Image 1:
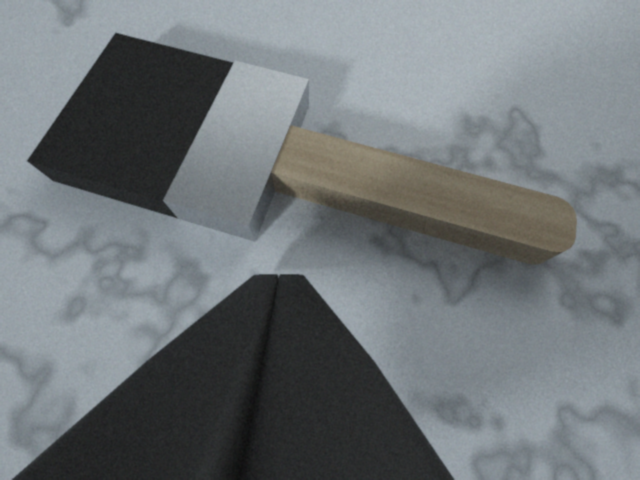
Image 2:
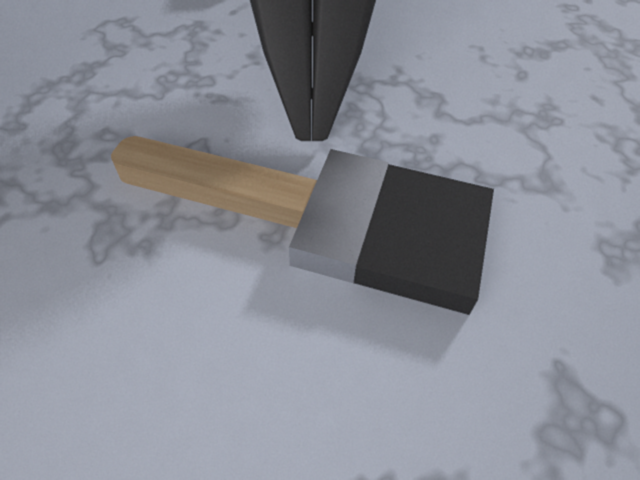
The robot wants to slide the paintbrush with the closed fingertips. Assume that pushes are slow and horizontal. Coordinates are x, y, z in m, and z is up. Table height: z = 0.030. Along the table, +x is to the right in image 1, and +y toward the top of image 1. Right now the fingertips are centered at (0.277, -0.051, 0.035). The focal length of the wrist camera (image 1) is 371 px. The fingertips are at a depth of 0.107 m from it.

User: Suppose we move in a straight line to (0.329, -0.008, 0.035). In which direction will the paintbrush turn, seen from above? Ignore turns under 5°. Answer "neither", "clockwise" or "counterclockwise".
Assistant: counterclockwise
